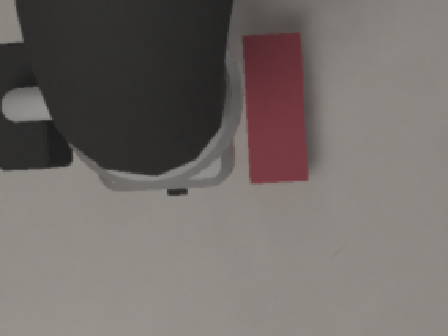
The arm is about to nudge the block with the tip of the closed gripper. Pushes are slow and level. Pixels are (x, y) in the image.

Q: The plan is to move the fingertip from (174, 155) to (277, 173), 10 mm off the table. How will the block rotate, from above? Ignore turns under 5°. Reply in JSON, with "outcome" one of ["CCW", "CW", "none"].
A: {"outcome": "CCW"}
